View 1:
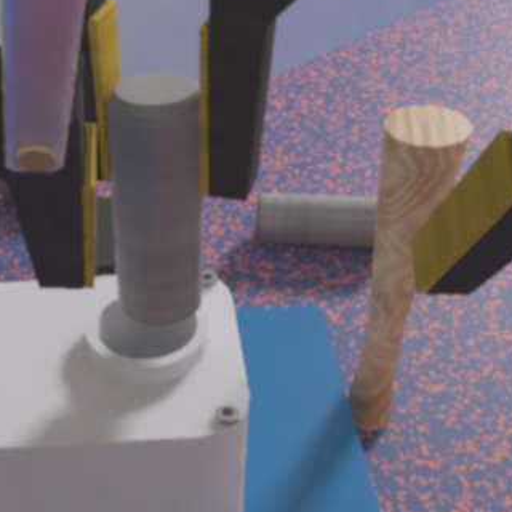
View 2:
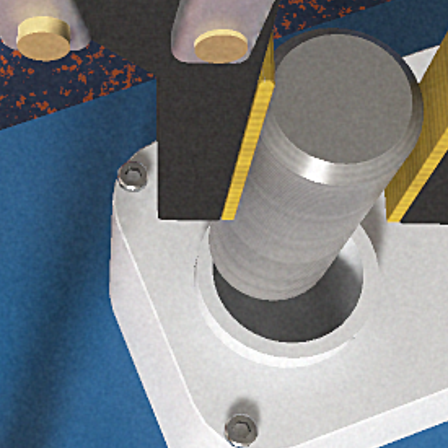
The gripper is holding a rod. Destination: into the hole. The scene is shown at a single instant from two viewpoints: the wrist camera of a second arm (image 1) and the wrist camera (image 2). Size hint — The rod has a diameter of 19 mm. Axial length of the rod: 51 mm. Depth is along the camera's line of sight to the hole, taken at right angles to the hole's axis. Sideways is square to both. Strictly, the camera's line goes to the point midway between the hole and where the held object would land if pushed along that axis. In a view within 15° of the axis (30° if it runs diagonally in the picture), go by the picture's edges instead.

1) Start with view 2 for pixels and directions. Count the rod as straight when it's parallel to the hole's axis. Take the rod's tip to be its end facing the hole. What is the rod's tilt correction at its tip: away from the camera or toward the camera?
The tip needs 3° toward the camera.
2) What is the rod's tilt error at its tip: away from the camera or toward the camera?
The tip is off by 3° away from the camera.
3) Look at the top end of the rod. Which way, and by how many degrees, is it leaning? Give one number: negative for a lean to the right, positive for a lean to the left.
-2°
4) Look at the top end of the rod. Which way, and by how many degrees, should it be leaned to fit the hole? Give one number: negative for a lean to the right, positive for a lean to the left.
+2°
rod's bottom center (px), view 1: (160, 305)
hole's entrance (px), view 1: (146, 323)
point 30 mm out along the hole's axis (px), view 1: (139, 219)
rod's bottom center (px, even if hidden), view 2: (268, 244)
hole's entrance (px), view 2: (287, 270)
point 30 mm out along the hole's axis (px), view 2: (324, 192)
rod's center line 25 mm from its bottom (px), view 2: (298, 185)
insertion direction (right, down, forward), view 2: [0.00, 0.32, 0.95]
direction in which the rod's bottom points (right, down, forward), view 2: [0.00, 0.26, 0.97]
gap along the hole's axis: 8 mm
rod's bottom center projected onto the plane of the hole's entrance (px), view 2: (261, 262)
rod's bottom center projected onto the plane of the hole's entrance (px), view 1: (161, 330)
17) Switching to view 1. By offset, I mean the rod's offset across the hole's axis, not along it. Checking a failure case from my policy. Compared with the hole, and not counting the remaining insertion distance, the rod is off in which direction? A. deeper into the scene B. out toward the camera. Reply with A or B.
B
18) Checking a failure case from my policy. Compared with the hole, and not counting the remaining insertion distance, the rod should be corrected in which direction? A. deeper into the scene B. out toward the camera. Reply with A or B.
A
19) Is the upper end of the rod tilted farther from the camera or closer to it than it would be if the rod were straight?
farther
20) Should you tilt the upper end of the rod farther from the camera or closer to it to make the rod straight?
closer
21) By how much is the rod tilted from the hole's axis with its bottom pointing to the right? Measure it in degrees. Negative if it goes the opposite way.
-1
